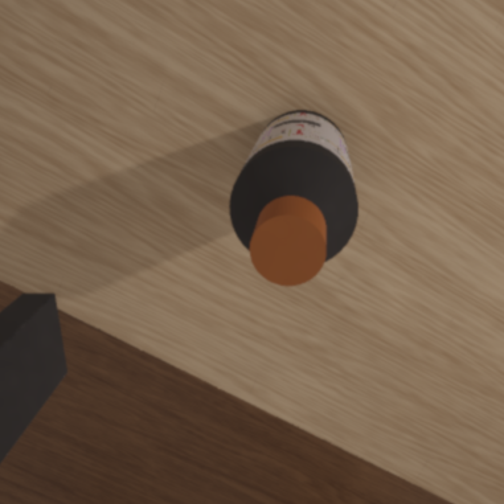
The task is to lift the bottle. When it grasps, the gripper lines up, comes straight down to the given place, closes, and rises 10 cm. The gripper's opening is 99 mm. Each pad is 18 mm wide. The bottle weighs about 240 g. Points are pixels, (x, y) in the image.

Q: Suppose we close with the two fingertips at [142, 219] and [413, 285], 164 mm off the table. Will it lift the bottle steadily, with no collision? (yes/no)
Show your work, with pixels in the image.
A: Way in: clear.
Between the pads: nothing. They close 5 mm short of it.
Answer: no
